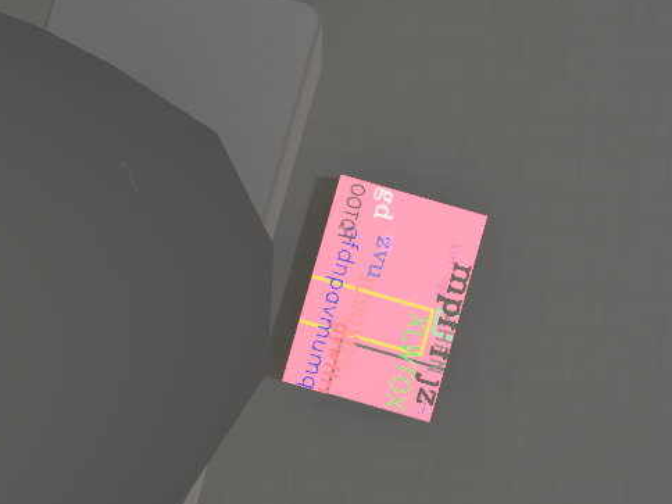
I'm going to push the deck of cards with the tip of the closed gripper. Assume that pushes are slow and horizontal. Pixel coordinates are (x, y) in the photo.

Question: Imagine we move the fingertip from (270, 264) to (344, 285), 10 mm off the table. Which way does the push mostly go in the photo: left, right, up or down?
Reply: right

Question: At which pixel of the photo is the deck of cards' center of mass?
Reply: (383, 296)

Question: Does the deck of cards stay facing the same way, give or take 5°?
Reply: Yes.
